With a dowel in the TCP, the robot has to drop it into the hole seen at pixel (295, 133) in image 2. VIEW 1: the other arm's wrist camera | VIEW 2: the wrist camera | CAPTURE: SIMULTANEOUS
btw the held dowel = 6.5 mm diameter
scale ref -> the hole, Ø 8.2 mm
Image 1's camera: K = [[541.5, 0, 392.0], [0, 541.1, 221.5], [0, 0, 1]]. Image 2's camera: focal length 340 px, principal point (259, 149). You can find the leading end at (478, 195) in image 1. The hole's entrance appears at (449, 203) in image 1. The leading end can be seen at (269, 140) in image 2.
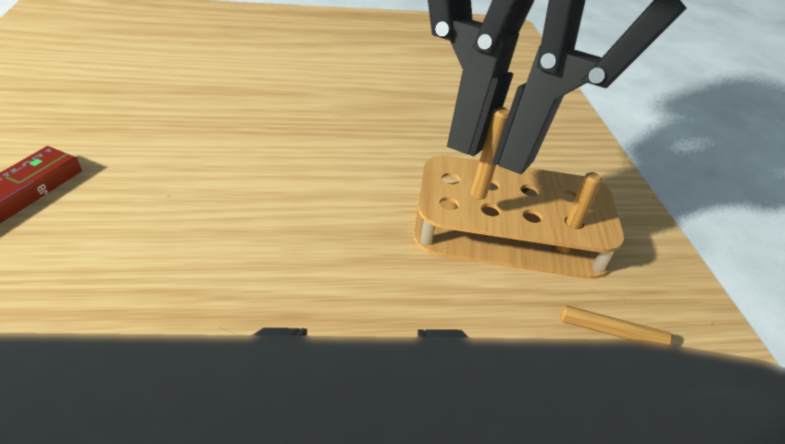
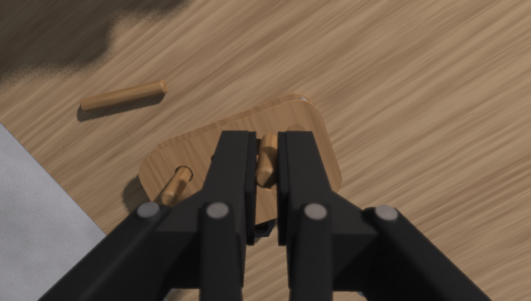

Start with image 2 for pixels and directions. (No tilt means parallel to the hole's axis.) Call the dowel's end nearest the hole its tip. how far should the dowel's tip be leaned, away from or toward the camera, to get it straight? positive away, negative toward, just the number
-2°
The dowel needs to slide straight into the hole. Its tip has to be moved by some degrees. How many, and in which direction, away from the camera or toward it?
2 degrees, toward the camera.
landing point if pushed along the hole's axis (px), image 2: (269, 134)
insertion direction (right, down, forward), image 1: [-0.09, 0.74, 0.67]
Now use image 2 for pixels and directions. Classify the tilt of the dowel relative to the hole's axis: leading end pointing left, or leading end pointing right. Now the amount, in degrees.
2° right
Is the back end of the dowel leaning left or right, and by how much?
Left, 2°
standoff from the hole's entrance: 9 mm
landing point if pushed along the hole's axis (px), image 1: (473, 212)
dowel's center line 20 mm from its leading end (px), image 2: (267, 157)
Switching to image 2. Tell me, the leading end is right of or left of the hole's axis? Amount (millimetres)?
11 mm left
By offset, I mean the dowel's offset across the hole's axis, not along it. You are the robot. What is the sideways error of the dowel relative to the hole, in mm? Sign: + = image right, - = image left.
-11 mm
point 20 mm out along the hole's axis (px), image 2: (300, 149)
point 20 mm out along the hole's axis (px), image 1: (457, 163)
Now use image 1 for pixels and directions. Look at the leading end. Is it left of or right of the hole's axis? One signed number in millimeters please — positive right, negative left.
11
